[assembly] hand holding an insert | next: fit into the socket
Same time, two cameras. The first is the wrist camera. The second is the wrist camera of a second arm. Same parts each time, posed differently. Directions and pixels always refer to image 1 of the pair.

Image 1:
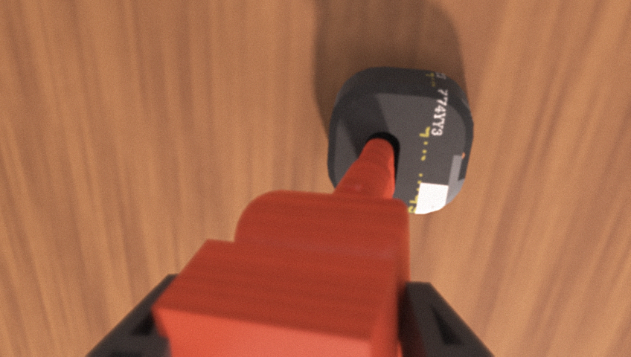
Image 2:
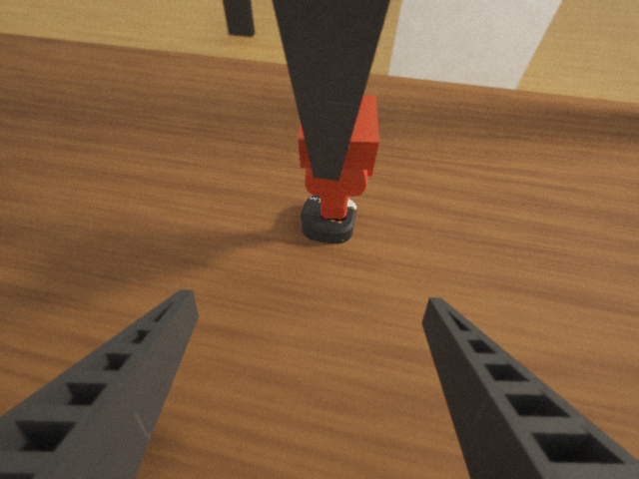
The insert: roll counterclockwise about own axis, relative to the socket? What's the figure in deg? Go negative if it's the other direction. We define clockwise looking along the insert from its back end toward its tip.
8
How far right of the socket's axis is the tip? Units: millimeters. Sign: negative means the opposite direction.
0.0
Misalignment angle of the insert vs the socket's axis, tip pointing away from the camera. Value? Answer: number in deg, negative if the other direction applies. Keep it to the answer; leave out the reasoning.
0
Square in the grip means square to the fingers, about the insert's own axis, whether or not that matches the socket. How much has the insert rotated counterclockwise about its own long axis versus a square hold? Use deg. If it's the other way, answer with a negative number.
8
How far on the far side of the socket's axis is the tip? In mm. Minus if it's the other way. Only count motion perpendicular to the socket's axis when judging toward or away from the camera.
0.4
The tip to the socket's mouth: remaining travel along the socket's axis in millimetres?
0.7 mm

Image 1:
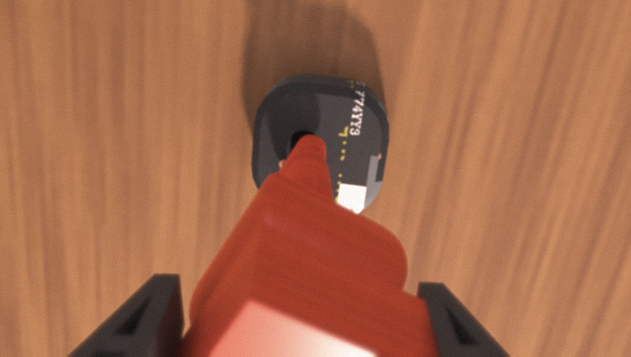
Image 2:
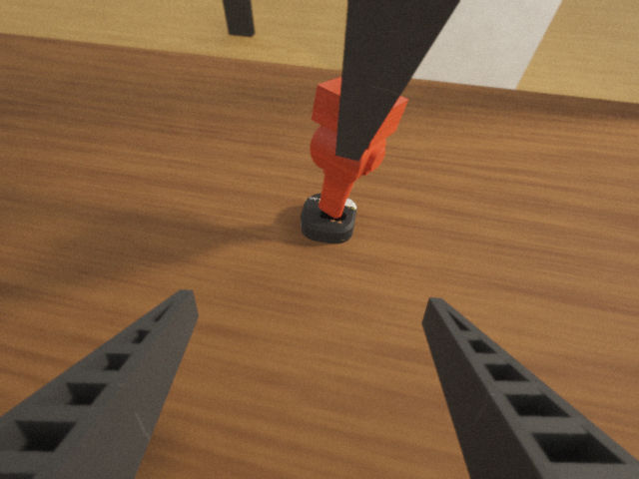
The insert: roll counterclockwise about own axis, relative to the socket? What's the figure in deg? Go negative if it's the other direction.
-25
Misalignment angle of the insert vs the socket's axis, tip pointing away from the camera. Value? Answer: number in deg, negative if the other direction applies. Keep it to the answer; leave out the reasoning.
-8
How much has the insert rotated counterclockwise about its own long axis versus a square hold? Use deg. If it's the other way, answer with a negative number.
-29
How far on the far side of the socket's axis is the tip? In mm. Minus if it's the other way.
-1.8
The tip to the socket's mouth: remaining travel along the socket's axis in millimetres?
3.1 mm

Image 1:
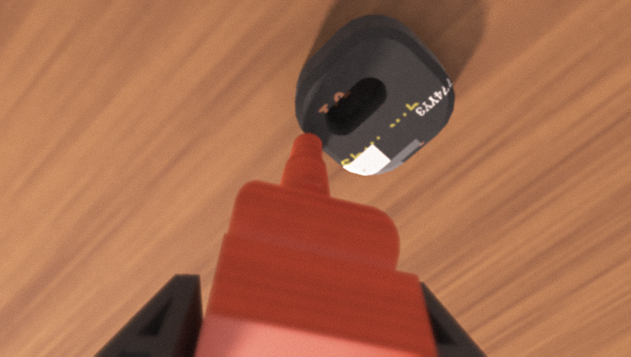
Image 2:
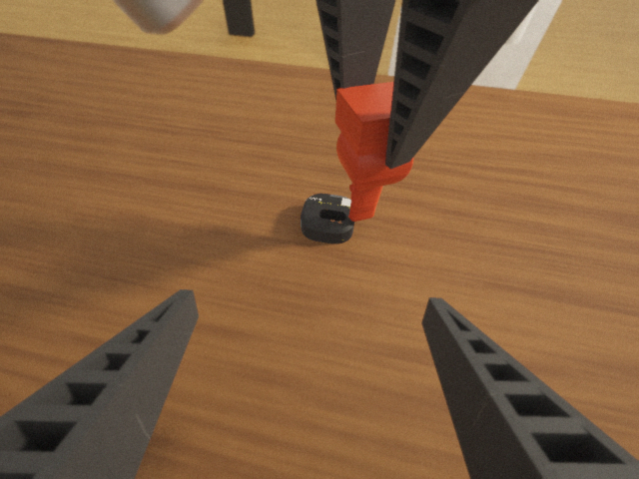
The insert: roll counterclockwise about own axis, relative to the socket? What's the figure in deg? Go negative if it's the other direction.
29
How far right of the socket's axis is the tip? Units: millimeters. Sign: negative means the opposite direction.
-12.0
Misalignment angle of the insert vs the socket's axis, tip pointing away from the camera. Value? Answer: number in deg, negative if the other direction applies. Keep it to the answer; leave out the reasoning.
0
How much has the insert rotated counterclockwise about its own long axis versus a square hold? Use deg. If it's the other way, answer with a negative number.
-13
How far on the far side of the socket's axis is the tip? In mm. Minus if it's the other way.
10.8
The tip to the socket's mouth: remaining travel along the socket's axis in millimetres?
3.1 mm

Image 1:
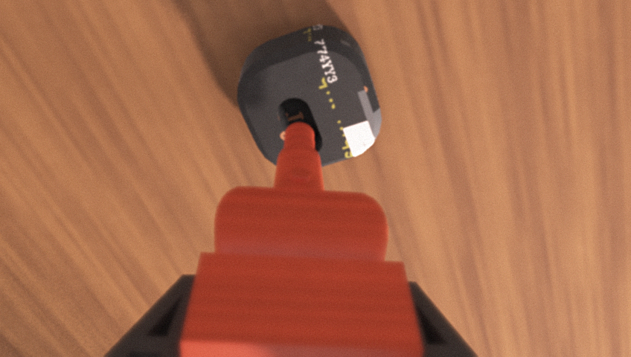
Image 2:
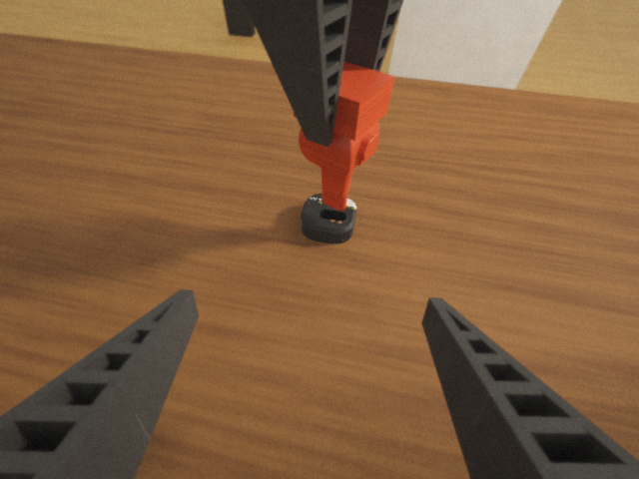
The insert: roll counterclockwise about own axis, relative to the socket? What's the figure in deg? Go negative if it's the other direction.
-24
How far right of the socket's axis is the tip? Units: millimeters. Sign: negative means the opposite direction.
-0.5
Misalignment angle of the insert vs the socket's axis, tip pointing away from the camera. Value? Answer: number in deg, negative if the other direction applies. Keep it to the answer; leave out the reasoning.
0
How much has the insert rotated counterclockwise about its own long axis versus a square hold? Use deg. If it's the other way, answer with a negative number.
-2
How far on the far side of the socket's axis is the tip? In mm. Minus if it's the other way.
0.4
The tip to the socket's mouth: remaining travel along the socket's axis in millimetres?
9.5 mm

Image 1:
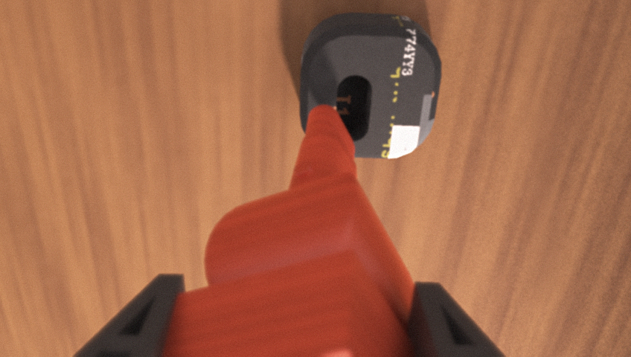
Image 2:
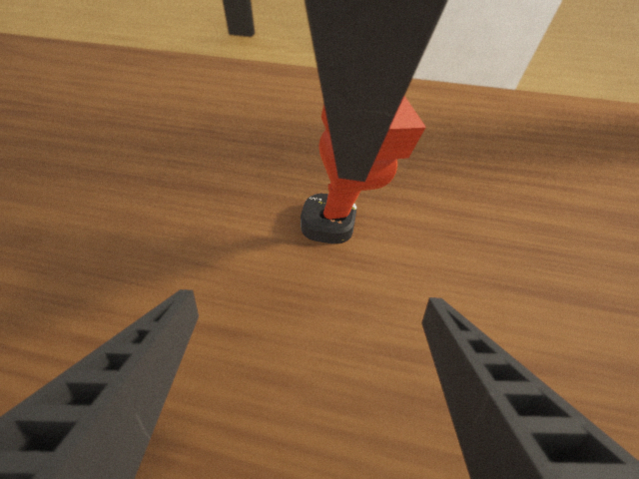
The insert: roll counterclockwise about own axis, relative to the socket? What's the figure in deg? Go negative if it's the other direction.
28
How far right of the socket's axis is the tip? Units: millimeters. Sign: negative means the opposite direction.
-5.0
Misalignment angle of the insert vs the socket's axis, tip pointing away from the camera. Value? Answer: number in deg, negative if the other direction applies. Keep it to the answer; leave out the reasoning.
-9
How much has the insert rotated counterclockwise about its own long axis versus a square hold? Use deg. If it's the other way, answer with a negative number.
28
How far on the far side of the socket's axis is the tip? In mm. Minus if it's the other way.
1.6
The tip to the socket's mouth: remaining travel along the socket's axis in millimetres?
6.4 mm

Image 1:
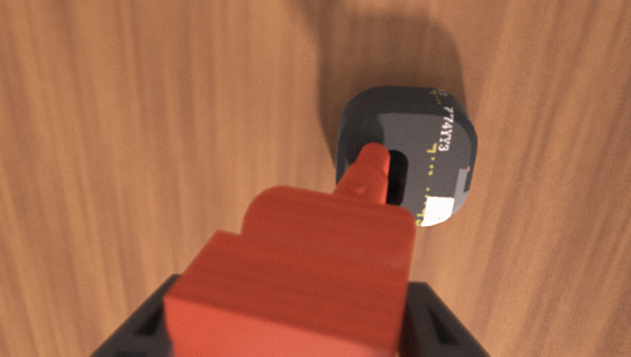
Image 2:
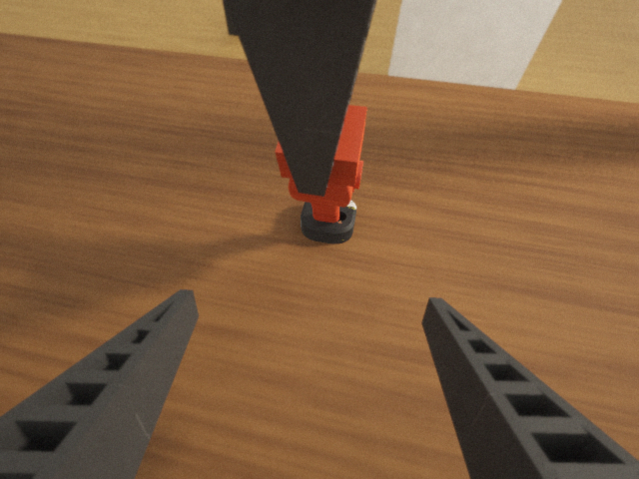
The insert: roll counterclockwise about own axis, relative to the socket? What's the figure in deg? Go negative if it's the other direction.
0
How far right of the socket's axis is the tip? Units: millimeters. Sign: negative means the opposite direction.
-3.0
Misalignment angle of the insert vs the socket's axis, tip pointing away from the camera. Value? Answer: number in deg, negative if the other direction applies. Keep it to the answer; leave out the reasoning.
4
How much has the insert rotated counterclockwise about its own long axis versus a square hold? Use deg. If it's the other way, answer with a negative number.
0
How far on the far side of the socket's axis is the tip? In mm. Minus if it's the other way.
-3.9
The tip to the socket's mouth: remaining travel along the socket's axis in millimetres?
1.6 mm
